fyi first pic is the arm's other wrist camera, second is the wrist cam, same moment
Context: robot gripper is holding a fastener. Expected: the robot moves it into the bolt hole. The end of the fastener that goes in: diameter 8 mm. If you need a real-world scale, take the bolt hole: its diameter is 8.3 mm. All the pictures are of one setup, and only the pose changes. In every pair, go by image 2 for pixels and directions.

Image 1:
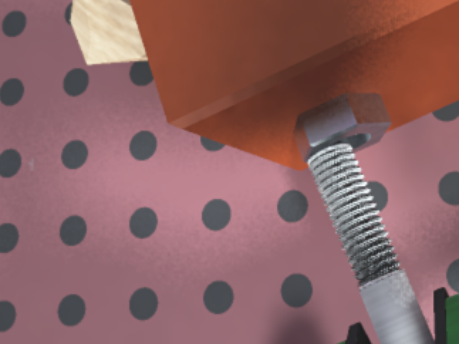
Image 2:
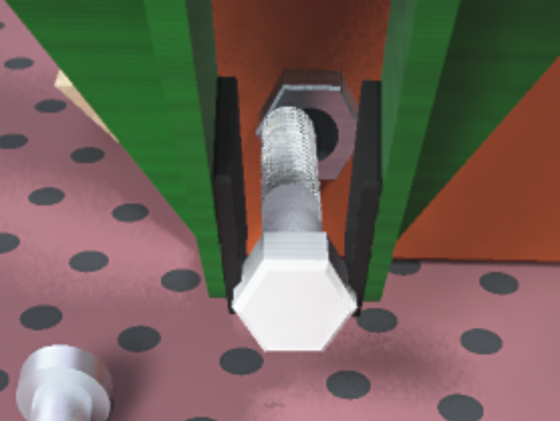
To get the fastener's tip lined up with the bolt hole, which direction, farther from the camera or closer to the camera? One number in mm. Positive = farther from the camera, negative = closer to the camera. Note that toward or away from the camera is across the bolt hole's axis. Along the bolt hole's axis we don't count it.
0.6
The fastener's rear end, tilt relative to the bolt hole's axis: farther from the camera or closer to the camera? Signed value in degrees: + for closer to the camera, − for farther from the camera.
0
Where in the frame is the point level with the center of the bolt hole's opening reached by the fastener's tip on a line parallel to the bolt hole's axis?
(287, 131)

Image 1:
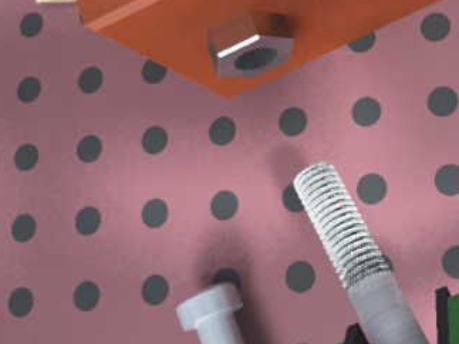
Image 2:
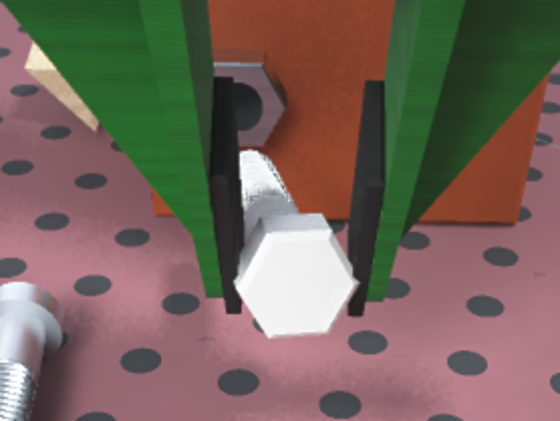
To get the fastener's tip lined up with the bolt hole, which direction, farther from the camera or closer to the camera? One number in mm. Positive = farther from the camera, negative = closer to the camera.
1.1
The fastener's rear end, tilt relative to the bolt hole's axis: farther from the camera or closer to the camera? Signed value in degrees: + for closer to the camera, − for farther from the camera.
13
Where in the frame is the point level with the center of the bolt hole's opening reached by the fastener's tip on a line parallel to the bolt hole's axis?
(256, 103)

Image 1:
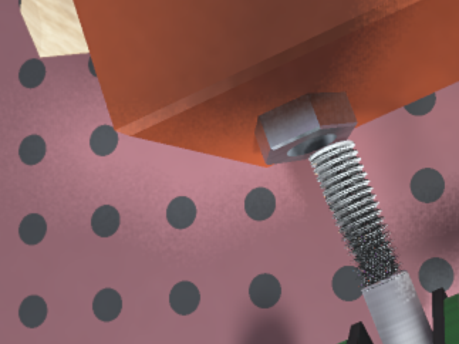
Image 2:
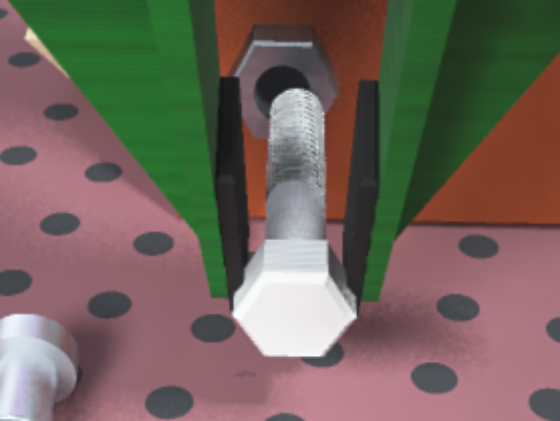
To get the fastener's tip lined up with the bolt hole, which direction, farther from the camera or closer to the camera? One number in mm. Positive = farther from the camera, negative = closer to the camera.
-2.1
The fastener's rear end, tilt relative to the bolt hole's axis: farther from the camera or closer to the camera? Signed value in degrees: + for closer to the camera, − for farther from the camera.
-2
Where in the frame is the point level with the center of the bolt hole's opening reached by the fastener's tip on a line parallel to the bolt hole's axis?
(296, 109)

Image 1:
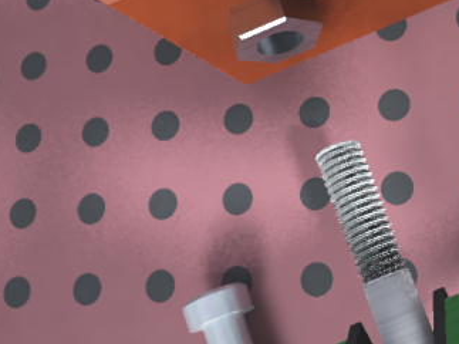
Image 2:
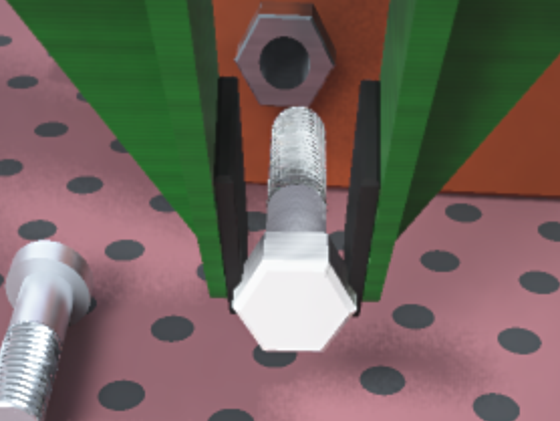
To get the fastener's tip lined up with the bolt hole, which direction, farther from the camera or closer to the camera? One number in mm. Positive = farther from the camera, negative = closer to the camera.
-0.8
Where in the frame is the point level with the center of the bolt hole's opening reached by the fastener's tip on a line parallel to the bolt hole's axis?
(305, 72)

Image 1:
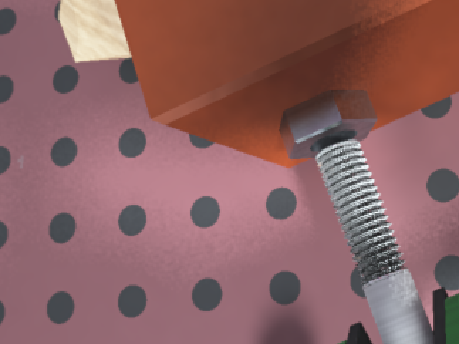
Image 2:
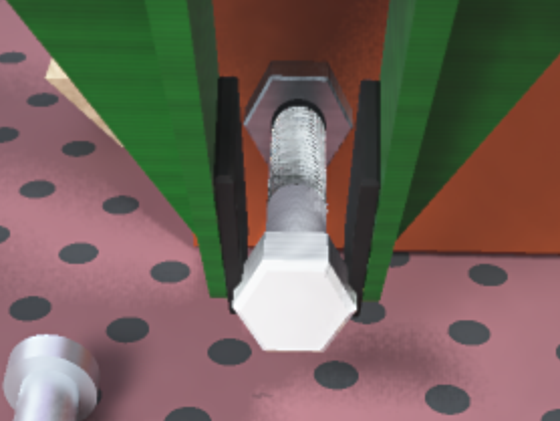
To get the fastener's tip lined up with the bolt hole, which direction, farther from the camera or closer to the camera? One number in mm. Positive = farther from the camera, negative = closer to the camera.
0.0
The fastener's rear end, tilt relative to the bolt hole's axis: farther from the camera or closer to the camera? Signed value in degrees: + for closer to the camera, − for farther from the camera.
0
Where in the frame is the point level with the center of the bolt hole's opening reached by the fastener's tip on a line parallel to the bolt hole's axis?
(298, 127)

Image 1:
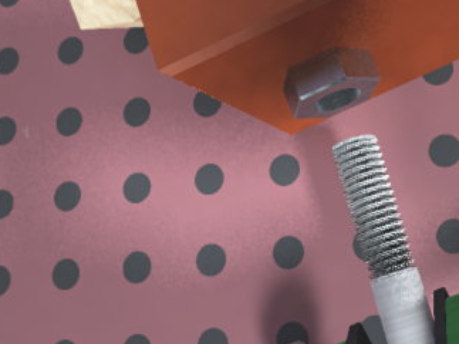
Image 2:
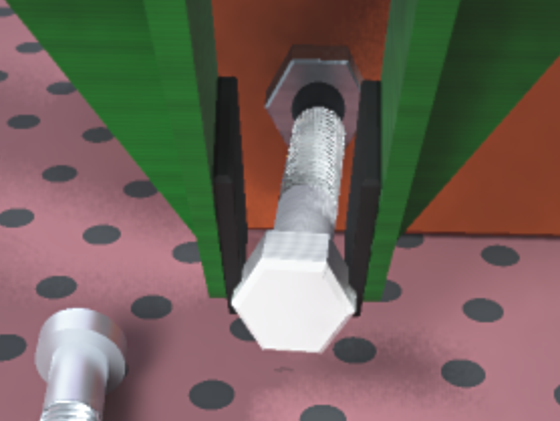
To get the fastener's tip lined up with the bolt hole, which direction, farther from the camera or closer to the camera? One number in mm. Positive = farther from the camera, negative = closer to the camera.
0.1
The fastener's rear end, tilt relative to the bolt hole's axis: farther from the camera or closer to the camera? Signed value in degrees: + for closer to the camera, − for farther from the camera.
0
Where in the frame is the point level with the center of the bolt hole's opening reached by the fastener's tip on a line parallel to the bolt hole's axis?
(318, 108)
